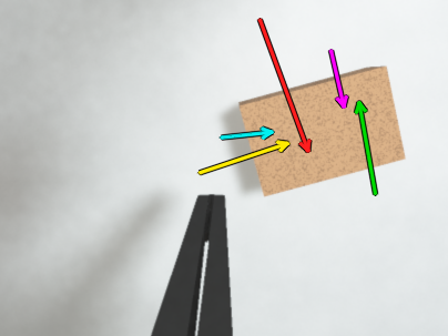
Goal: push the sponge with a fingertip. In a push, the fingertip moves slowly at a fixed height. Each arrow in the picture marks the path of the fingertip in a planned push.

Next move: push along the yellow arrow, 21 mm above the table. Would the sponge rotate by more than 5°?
No
